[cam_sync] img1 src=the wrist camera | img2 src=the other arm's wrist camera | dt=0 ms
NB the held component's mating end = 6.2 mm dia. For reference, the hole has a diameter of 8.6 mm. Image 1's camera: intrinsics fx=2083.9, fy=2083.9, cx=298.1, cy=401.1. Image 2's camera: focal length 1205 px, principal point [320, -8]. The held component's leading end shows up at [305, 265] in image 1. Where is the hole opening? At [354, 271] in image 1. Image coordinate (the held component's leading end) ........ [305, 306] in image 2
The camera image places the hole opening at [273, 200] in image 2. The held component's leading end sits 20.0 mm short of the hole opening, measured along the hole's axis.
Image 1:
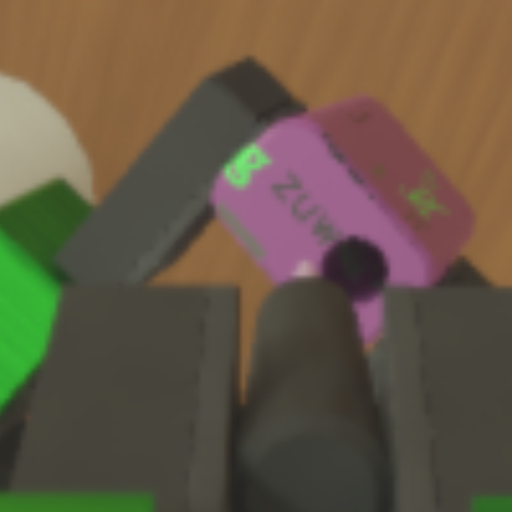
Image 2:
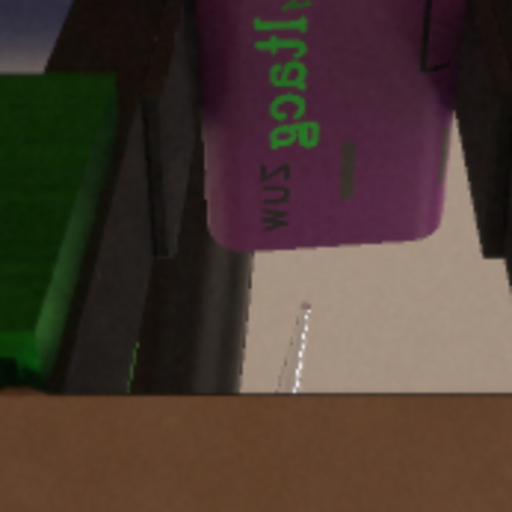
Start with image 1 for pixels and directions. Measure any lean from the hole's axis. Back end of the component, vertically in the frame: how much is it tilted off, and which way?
1.6°, up

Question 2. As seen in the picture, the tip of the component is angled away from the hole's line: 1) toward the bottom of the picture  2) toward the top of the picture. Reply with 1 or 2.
1

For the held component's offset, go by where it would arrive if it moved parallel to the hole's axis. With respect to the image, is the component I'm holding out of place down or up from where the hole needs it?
up

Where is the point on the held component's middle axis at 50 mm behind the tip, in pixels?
[307, 321]

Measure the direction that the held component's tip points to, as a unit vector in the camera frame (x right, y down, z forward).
[0.00, -0.16, 0.99]

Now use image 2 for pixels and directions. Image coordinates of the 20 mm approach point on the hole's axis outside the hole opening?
[274, 309]

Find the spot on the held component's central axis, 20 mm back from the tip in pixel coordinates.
[289, 382]

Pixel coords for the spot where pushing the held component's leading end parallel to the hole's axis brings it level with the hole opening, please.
[307, 197]

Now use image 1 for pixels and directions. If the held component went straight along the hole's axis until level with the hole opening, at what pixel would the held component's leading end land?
[332, 245]

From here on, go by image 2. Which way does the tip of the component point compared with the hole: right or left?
Right

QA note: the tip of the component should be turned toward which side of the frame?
Left
